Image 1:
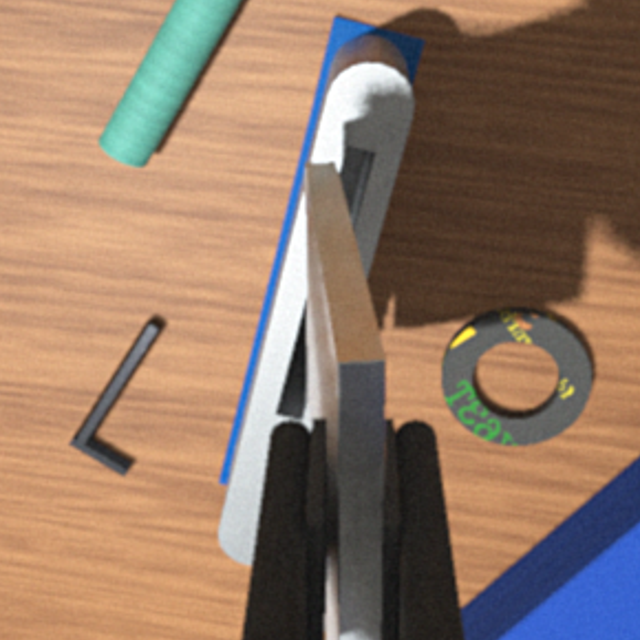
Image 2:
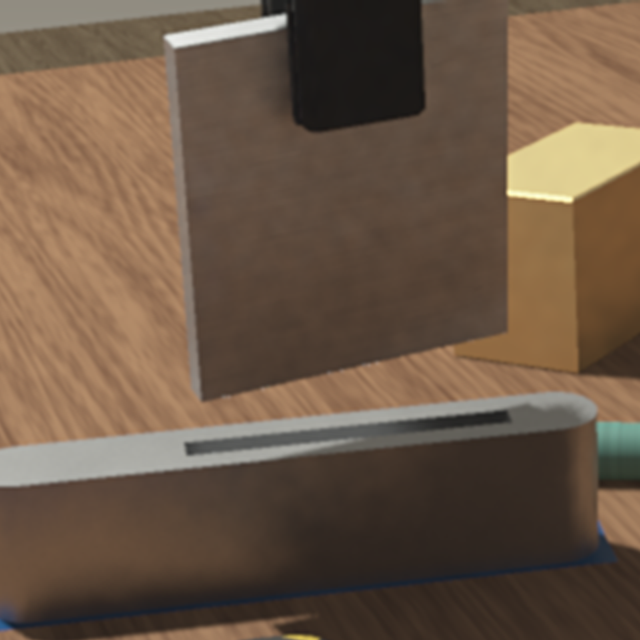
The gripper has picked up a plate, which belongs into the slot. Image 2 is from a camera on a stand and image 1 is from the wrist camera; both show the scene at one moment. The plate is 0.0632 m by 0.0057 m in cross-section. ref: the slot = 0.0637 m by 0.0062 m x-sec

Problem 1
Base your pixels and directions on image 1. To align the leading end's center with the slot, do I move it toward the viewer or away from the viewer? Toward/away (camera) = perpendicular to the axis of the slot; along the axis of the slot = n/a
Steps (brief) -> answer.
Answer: Image 1: leading end at [321, 315], slot at [323, 289]
Image 2: leading end at [352, 360], slot at [348, 432]
Let g be the gap along the axis, d the offset away from image 1's camera, and s the offset to the right in image 1
s ≈ 0.0 mm
In image 1 it looks 5.0 mm out along the axis: 0.43 g + 0.9 d = 5.0
In image 2 it looks 13.7 mm out along the axis: 0.9 g - 0.12 d - 0.42 s = 13.7
Solving: g = 15.0 mm, d = -1.6 mm
Answer: Away

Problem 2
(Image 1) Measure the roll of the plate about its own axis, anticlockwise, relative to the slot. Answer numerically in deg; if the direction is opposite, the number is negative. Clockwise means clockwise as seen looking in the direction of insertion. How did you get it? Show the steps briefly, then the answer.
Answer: Across its leading end, its midline runs from [306, 316] to [336, 314]
Matched to the slot, that would run from [307, 312] to [335, 318]
So it's rolled about 14° anticlockwise
Answer: 14

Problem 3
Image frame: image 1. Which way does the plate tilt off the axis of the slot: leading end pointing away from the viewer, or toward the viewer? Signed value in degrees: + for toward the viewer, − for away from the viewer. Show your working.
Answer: If it were straight, the plate would be seen about 27° from end-on
It's seen about 28° from end-on
Its rear end leans 28 - 27 = 1° away from the viewer, so its leading end points toward the viewer
Answer: 1

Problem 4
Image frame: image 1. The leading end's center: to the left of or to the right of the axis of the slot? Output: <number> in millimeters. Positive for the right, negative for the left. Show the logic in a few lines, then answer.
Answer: Leading end at [321, 315], slot at [323, 289]
Gap along the axis ≈ 15.0 mm
Pushed straight in, it lands at [323, 282]
Its miss has a component of 0.0 px to the left
Scale that way ≈ 4.79 px/mm
Offset = 0.0 / 4.79 = 0.0 mm
Answer: 0.0

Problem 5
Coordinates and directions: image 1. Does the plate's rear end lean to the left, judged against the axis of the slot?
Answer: No
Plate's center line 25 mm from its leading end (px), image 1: [331, 384]
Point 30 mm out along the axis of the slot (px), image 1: [318, 361]
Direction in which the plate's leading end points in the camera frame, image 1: [-0.10, -0.34, 0.94]
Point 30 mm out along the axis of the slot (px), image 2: [340, 289]
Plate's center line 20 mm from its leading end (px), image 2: [349, 268]
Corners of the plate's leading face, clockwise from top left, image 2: [191, 389], [496, 320], [508, 333], [201, 403]
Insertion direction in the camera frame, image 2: [0.03, 0.89, 0.45]
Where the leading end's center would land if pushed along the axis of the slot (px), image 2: [356, 430]

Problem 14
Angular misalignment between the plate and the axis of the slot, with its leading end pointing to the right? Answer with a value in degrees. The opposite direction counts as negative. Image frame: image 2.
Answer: -1
